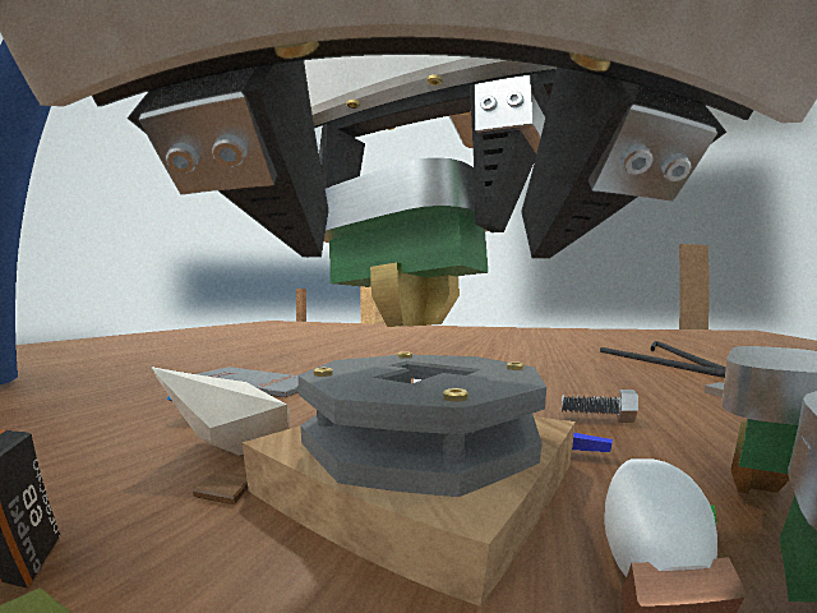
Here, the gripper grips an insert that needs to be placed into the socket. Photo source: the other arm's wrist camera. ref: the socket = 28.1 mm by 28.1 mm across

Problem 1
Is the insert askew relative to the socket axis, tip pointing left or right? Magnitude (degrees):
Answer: right, 3 degrees
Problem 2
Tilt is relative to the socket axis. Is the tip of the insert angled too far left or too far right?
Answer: Too far right
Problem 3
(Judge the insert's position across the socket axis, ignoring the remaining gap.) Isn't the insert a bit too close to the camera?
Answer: No
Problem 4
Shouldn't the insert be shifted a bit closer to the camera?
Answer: Yes
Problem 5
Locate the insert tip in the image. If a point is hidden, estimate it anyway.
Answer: (408, 326)
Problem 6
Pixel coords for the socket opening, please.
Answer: (419, 371)
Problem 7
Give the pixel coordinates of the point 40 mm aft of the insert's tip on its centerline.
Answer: (403, 208)
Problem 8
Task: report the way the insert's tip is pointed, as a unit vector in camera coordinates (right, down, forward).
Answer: [0.05, 1.00, -0.05]
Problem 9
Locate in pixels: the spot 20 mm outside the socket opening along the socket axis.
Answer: (419, 308)
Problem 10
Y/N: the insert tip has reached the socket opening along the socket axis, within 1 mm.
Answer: no
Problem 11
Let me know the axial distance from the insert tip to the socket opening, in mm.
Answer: 14.0 mm
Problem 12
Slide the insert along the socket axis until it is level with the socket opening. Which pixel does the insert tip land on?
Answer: (408, 367)
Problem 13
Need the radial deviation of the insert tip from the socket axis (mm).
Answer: 7.9 mm
